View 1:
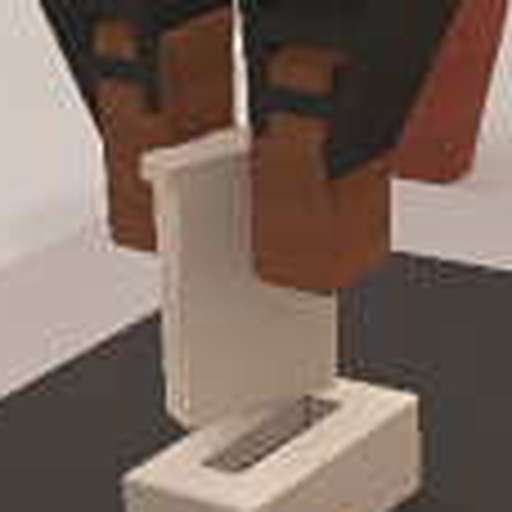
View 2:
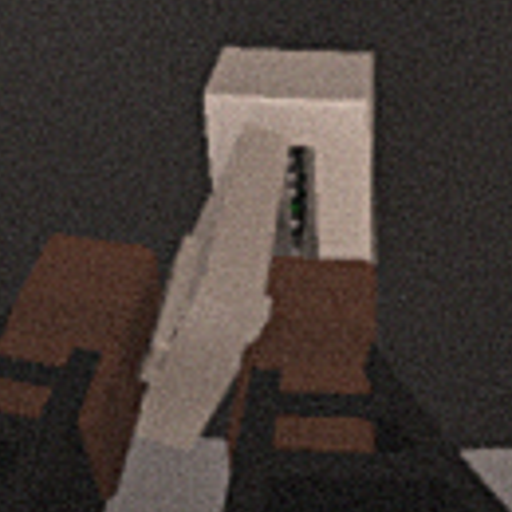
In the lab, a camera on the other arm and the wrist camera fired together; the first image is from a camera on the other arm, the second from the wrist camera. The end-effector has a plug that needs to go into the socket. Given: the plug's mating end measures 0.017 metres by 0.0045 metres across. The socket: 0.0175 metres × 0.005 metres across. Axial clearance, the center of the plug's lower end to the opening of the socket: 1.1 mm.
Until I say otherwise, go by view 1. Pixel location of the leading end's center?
(253, 399)

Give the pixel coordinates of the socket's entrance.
(272, 433)

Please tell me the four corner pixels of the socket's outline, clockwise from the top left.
(196, 464), (305, 393), (346, 403), (238, 476)

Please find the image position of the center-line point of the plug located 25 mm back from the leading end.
(245, 139)

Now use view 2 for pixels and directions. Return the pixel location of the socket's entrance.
(291, 216)

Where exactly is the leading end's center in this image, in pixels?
(237, 193)

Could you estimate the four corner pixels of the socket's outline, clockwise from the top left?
(260, 143), (314, 146), (320, 281), (270, 278)

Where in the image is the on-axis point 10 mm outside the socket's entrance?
(277, 281)

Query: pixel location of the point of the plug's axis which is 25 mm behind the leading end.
(192, 379)

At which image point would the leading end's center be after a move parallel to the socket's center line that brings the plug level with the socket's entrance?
(239, 187)

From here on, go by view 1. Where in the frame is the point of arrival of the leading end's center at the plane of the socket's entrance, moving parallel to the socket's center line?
(253, 410)

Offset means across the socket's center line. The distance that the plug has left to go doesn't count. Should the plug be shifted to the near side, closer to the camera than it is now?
Yes

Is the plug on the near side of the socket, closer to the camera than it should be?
No

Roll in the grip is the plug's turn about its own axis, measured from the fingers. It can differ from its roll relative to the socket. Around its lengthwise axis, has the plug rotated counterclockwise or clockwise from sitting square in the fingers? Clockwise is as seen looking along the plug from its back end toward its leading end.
clockwise

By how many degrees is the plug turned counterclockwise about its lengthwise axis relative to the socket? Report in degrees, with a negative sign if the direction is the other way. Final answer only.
-23

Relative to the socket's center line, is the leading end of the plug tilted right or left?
left

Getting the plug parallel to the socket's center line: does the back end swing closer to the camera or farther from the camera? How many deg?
farther, 1 degree

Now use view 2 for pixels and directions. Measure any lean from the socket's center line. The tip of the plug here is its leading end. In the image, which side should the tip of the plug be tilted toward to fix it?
Right

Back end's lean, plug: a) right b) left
a
